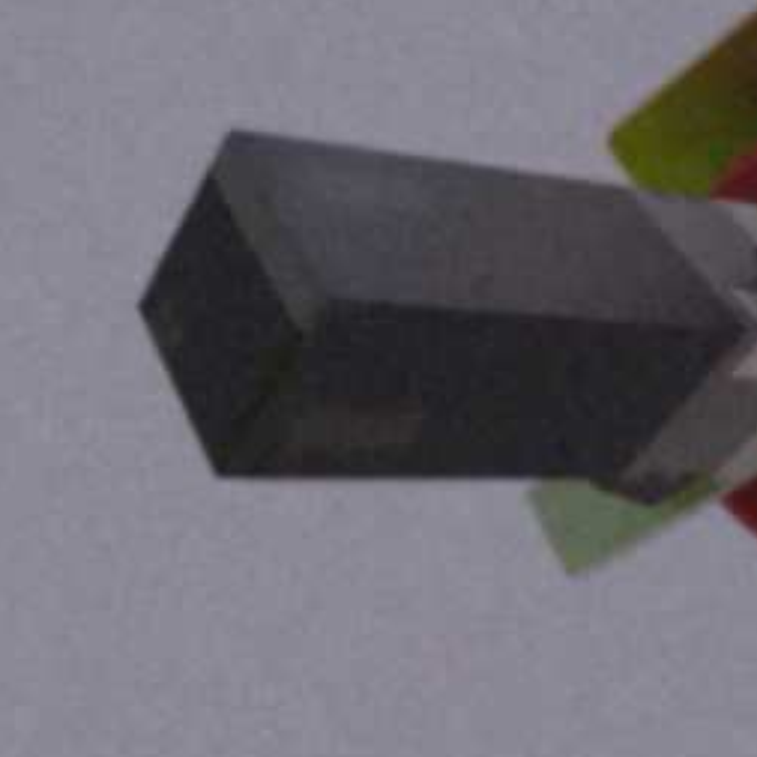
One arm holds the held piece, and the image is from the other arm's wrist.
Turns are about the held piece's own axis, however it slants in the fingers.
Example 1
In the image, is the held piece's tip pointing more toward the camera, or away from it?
toward

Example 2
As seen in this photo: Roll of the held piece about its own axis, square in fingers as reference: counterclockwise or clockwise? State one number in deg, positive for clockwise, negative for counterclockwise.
-12

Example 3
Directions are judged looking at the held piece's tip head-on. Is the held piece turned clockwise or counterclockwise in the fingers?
counterclockwise

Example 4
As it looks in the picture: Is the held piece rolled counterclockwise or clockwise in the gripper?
counterclockwise
